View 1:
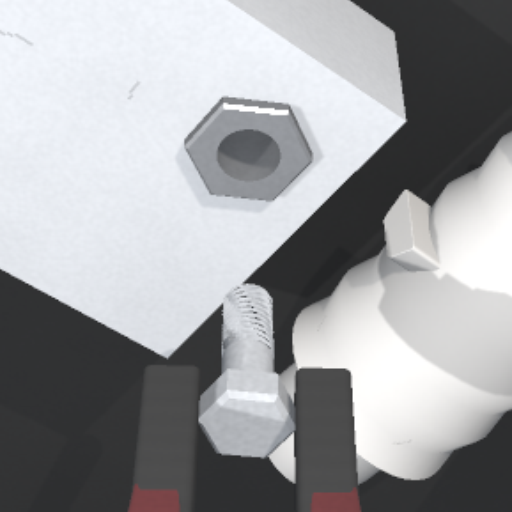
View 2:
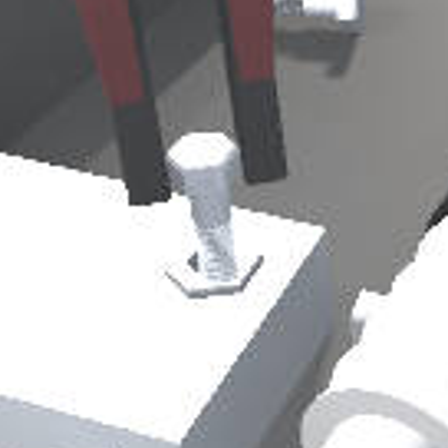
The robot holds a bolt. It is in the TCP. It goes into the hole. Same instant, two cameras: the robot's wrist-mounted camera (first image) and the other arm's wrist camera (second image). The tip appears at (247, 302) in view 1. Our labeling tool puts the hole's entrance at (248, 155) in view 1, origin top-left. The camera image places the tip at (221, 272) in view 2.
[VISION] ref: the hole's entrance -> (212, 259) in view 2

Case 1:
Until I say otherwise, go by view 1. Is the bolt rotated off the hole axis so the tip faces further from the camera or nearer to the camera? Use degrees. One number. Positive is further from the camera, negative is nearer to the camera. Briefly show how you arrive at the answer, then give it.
If it were straight, the bolt would be seen about 42° from end-on
It's seen about 39° from end-on
Its back end leans 42 - 39 = 3° nearer to the camera, so its tip points further from the camera
So: 3

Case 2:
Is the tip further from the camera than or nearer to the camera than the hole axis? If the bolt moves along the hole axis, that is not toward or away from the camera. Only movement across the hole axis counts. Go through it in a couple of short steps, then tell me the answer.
View 1: tip at (247, 302), hole at (248, 155)
View 2: tip at (221, 272), hole at (212, 259)
Let g be the gap along the axis, d the offset away from view 1's camera, and s the offset to the right in view 1
s ≈ 0.3 mm
In view 1 it looks 17.4 mm out along the axis: 0.58 g + 0.81 d = 17.4
In view 2 it looks -2.0 mm out along the axis: 0.76 g - 0.64 d + 0.03 s = -2.0
Solving: g = 9.6 mm, d = 14.6 mm
So: Further

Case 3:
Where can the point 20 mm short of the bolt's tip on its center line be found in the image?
(247, 419)

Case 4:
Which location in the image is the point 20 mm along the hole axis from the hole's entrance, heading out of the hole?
(246, 265)

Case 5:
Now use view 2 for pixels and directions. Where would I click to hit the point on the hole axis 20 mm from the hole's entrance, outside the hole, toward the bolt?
(195, 156)

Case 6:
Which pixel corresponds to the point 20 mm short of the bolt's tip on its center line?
(203, 158)

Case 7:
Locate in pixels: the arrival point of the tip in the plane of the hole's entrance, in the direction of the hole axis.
(229, 320)

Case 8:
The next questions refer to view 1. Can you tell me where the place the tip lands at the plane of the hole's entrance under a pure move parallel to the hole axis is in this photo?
(249, 250)

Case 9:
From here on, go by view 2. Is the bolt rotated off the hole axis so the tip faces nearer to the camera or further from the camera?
Nearer

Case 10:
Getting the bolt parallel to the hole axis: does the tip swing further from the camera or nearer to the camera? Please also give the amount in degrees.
Further, 3 degrees
